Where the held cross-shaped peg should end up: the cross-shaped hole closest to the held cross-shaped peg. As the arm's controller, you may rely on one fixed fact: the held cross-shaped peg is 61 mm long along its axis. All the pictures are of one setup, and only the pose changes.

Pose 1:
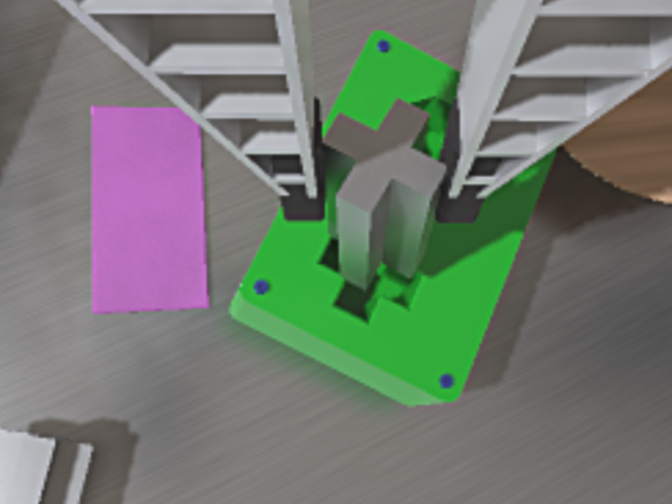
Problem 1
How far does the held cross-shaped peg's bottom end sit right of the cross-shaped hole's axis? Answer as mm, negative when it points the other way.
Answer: -2

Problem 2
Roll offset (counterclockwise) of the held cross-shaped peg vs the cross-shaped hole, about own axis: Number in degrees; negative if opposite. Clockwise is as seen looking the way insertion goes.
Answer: -5.3

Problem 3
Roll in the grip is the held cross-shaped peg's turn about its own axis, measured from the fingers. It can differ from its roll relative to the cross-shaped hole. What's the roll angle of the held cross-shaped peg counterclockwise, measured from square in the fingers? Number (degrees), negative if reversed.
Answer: -29.1

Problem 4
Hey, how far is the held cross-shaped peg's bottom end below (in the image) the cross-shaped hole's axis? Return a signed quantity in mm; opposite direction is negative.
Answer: -5

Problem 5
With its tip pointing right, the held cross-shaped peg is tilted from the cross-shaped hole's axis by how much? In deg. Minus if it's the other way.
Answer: 12.8
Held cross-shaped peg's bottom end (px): (376, 244)

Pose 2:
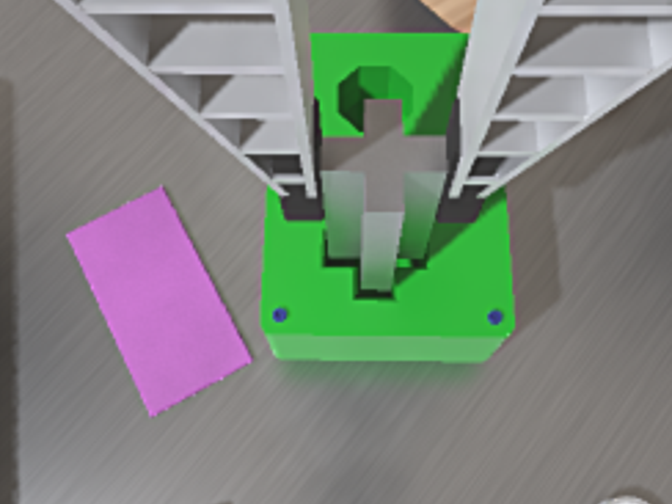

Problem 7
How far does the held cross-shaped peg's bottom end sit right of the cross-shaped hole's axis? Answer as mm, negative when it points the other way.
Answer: 0

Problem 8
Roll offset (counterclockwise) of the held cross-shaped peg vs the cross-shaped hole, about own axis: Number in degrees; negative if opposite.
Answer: 0.0

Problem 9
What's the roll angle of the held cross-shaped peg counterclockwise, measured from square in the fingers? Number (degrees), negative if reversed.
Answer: 0.0

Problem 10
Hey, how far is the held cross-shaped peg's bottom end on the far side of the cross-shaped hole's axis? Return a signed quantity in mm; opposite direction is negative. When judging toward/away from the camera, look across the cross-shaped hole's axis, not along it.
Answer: 0

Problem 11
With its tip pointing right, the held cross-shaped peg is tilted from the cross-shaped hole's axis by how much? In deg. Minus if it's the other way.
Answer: 0.0
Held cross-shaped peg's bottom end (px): (375, 244)

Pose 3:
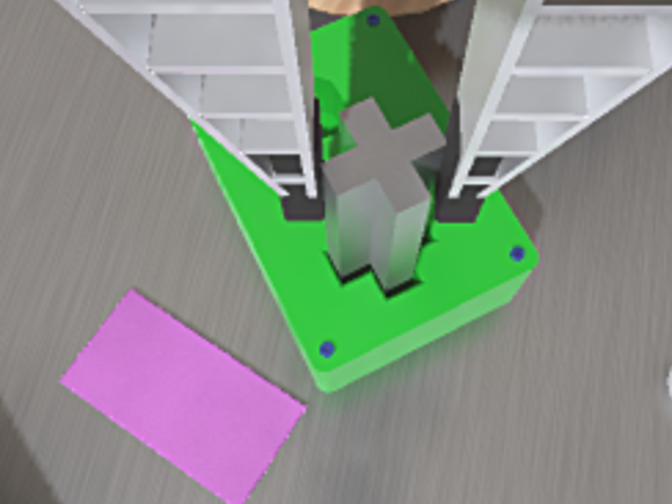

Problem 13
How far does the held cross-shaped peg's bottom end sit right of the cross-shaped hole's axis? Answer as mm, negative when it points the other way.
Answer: -1

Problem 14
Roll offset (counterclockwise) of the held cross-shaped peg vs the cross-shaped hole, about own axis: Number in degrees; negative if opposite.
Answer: 0.0

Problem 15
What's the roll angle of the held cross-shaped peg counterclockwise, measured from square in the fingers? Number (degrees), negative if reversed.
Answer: 27.5

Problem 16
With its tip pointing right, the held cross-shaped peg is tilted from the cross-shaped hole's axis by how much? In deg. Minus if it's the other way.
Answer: 0.1
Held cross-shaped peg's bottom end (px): (376, 244)

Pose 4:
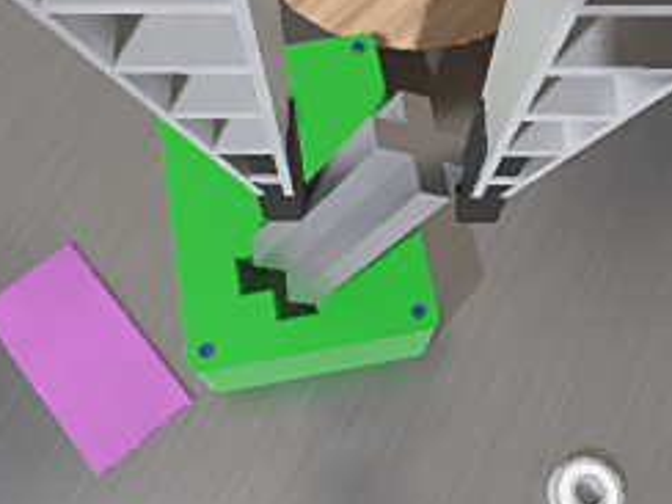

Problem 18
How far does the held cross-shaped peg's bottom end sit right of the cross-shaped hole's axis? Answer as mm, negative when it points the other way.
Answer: 3

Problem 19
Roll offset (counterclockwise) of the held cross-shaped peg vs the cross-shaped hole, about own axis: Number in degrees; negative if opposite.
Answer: -5.3

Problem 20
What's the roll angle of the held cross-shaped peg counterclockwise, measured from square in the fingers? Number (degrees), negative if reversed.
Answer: 9.4

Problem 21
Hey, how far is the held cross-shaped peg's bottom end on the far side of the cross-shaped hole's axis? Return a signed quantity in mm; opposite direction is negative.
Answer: -1

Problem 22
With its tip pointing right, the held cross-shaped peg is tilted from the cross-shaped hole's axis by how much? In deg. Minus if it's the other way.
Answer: -32.9
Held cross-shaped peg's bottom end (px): (297, 258)

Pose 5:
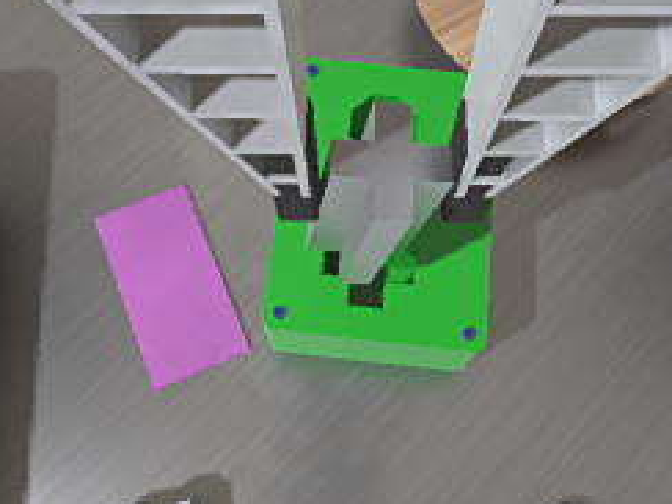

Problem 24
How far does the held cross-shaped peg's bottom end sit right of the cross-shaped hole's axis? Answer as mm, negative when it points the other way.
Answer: -6

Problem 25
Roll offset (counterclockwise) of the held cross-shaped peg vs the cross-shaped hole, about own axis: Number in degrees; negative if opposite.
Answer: 5.5

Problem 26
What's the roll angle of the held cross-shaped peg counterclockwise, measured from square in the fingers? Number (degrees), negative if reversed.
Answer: -0.2

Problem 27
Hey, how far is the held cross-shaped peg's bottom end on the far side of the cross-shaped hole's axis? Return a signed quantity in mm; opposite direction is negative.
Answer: -3

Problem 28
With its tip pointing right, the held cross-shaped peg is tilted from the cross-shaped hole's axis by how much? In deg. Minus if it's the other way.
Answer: -6.5
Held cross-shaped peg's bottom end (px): (354, 237)

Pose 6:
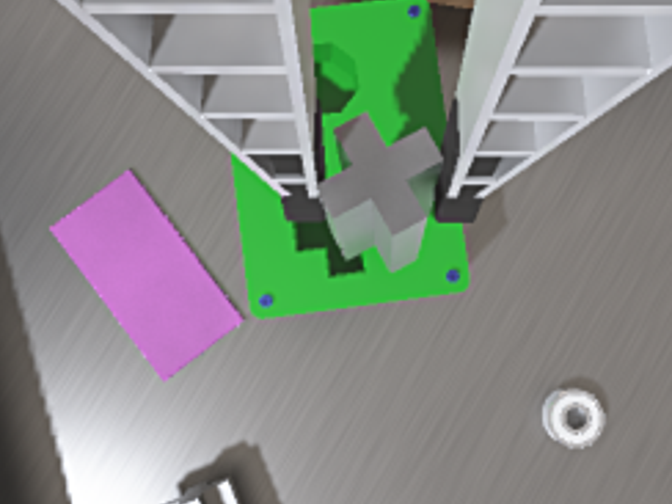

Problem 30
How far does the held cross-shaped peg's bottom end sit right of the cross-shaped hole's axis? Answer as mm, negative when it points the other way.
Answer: 11

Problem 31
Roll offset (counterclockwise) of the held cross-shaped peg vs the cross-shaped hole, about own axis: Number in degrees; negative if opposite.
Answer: 20.5

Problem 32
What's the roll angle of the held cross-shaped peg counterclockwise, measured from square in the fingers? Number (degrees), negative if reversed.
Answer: 28.6

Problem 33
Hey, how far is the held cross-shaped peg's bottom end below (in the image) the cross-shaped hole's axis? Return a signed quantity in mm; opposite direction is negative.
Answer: 2

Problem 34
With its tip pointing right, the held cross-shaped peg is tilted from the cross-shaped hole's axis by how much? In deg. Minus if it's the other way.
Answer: 4.5
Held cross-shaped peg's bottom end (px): (380, 225)

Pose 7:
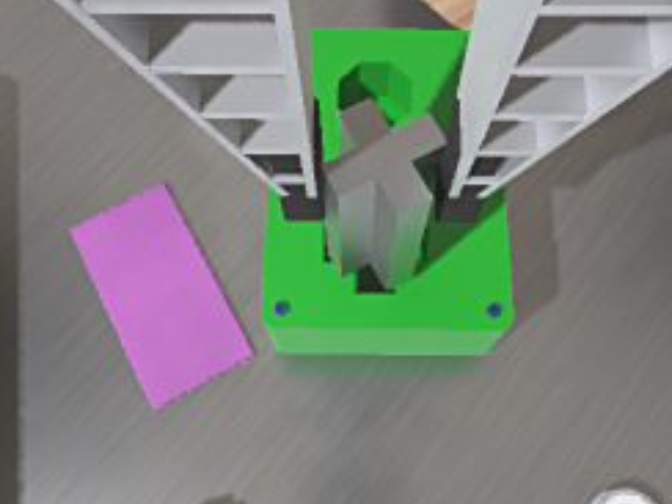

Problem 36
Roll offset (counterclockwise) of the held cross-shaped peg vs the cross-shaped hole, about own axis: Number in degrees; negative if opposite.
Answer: 28.5

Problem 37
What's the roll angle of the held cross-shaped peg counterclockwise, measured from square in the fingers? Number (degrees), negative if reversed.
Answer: 28.5

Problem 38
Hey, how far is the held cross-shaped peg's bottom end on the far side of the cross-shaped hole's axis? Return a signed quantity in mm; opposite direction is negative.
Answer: -2

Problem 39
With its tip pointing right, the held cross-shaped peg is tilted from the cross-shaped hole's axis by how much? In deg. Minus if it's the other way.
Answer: 0.0
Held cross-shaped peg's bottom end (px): (376, 244)

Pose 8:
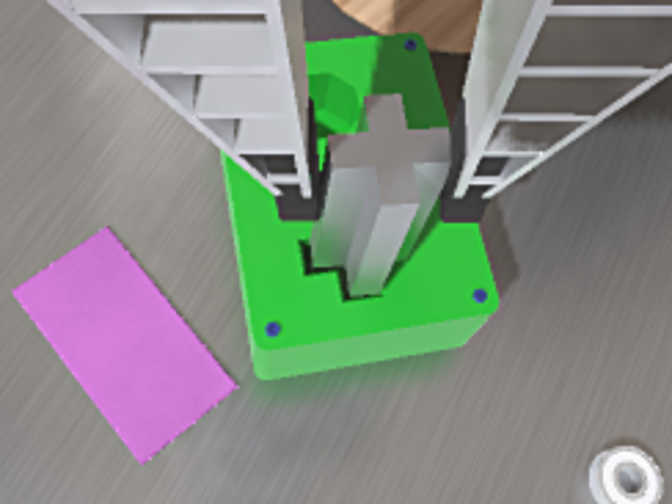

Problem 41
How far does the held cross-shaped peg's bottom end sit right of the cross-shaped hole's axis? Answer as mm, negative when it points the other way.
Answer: 2

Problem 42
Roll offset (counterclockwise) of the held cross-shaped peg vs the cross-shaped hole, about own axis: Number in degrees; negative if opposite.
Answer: -4.2

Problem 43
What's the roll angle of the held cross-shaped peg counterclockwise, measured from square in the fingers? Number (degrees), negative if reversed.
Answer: 7.8

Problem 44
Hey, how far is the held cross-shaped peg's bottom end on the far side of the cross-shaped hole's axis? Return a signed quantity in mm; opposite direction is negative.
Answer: -2

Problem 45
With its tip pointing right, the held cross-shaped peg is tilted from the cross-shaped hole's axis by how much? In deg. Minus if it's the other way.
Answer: 0.0
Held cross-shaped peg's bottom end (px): (358, 250)
